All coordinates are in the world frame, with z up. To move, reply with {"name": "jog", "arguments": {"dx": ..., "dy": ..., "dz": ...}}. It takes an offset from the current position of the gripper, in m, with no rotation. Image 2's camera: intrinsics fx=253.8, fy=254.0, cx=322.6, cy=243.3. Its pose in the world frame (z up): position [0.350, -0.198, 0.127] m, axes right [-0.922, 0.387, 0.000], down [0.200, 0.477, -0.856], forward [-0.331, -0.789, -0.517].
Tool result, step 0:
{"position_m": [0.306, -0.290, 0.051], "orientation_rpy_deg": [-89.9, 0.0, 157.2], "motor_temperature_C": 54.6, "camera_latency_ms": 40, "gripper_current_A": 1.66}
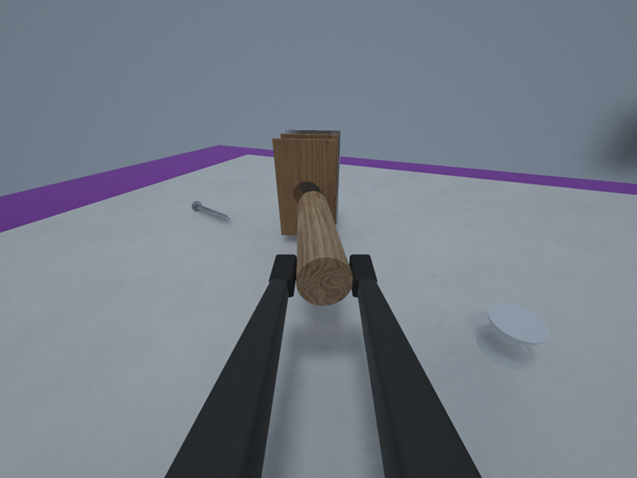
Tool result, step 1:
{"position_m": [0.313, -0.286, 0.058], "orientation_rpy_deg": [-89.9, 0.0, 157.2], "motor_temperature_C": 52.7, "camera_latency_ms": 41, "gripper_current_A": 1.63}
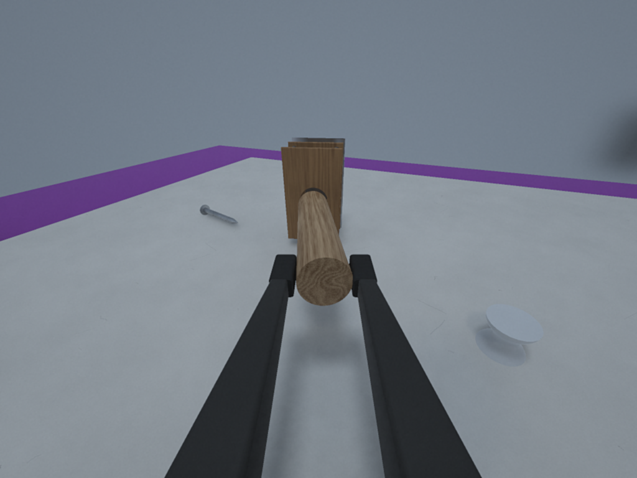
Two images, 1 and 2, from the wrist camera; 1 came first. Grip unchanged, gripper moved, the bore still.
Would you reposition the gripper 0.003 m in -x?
{"name": "jog", "arguments": {"dx": -0.003, "dy": 0.000, "dz": 0.000}}
